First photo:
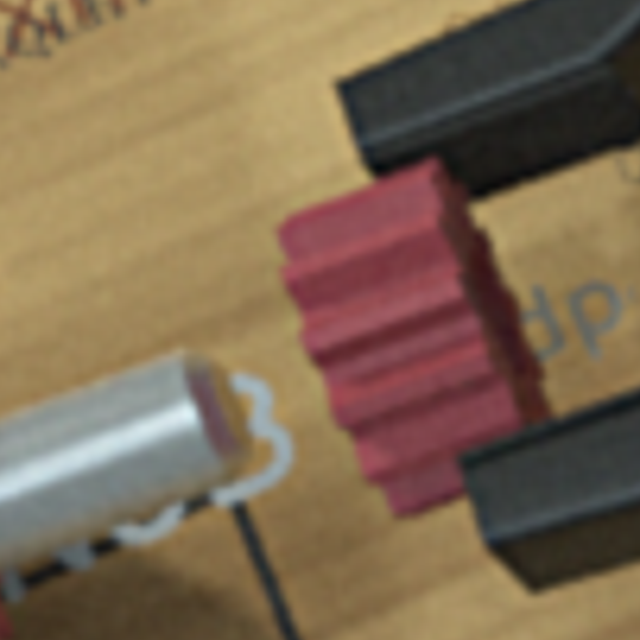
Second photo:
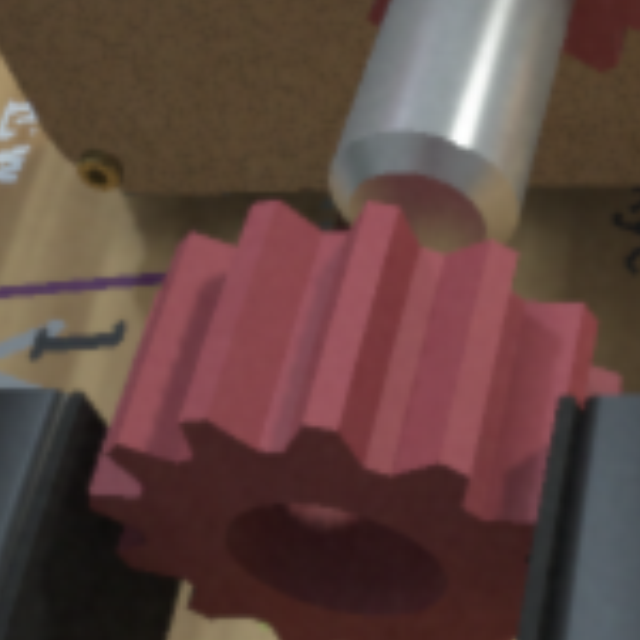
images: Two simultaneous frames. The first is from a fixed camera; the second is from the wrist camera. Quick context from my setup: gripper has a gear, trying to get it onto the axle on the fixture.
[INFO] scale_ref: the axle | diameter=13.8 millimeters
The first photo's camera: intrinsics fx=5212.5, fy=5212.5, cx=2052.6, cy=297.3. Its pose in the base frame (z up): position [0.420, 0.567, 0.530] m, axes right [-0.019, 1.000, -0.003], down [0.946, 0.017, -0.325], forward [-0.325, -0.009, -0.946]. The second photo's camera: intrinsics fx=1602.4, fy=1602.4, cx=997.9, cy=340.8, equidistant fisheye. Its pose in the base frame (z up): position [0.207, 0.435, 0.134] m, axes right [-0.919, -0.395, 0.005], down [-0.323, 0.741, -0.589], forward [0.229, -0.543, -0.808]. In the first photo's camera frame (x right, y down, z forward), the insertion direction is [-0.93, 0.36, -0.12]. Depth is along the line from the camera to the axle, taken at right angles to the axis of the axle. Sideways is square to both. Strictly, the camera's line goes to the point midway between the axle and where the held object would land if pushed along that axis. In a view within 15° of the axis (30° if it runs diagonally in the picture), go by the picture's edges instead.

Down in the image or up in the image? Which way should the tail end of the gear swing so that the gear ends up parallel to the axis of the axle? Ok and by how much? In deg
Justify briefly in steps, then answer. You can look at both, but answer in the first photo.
Leading end at [345, 369]
10 mm back along its center line: [445, 331]
If it were straight, that would be at [445, 331]
The difference has a component of 0.0 px up in the image
At about 10.42 px/mm, that's 0.0 / 10.42 = 0.0 mm
Its tail end leans asin(0.0 / 10) = 0° that way
So: 0°

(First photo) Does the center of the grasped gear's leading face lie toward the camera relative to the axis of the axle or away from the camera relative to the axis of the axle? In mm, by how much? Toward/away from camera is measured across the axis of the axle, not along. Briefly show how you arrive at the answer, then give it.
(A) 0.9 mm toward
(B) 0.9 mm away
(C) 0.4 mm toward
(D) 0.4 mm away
The first photo: leading end at [345, 369], axle at [232, 407]
The second photo: leading end at [385, 357], axle at [417, 220]
Let g be the gap along the axis, d the offset away from the first photo's camera, and s the offset downward in the first photo
s ≈ 0.4 mm
In the first photo it looks 10.8 mm out along the axis: 0.98 g + 0.2 d = 10.8
In the second photo it looks 0.4 mm across the axis (right is positive): 0.76 d - 0.65 s = 0.4
Solving: g = 10.8 mm, d = 0.9 mm
So: B

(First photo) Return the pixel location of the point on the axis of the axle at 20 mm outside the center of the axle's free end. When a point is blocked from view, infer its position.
[433, 332]

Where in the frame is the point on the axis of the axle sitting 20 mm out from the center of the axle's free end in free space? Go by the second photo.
[350, 469]

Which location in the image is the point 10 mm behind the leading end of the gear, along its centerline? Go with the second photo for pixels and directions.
[352, 489]

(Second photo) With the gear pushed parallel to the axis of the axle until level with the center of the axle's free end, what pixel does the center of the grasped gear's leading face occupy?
[420, 228]

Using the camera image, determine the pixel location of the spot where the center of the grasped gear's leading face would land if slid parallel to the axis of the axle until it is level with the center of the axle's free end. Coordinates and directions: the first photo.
[235, 409]

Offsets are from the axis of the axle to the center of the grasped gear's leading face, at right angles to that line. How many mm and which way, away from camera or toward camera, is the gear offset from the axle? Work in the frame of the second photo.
0.8 mm away from the camera.

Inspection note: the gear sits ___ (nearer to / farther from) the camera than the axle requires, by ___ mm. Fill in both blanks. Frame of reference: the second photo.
Farther from, 0.8 mm
